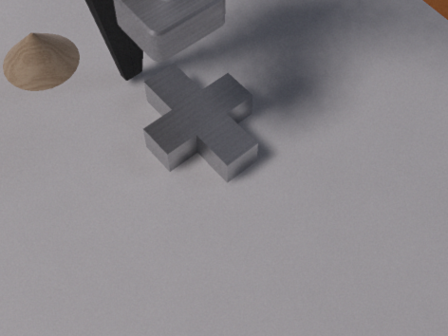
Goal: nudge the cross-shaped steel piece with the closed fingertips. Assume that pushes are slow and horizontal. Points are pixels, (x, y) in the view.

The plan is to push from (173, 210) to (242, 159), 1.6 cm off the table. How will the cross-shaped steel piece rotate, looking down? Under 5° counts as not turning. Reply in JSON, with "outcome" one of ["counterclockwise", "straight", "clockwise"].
{"outcome": "counterclockwise"}
